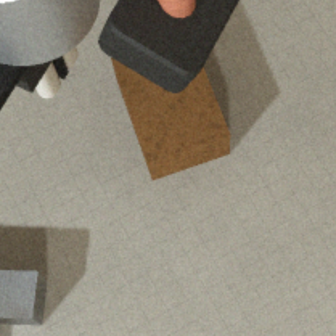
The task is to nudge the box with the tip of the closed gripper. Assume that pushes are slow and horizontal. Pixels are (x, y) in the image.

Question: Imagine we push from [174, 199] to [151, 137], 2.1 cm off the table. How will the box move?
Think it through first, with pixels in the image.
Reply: In the image, it goes mostly up.
The center of mass is at [171, 107]. Projected to the push's height, it's at [170, 101].
The push's line passes left of the center of mass.
Pushing up, left of the center of mass, turns it clockwise.
Answer: It slides, and turns clockwise by about 10° (seen from above).
